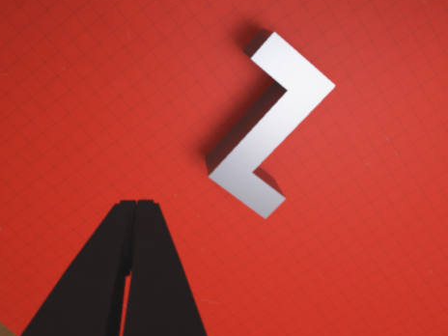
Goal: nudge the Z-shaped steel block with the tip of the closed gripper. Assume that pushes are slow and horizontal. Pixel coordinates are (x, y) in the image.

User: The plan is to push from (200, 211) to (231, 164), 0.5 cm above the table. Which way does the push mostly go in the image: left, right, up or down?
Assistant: up

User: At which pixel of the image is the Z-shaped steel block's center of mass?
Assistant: (263, 125)

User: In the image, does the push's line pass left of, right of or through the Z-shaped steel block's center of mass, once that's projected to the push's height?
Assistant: Through it

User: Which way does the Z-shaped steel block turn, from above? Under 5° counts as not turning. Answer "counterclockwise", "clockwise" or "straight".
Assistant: straight
